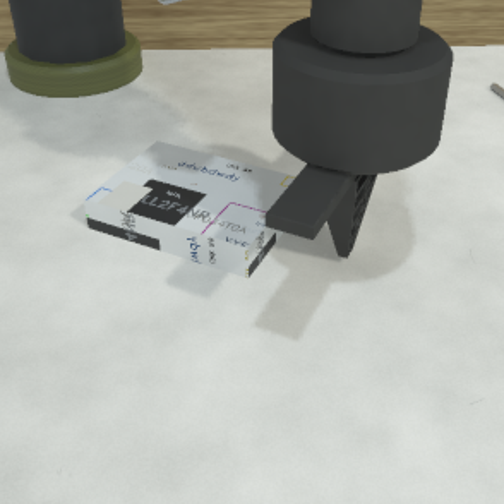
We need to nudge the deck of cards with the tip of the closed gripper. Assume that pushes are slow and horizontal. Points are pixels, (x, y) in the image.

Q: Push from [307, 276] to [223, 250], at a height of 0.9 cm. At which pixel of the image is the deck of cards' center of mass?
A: [198, 202]

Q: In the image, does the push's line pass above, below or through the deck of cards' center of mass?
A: Below it

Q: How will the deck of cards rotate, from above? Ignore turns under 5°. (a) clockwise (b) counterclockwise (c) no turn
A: a
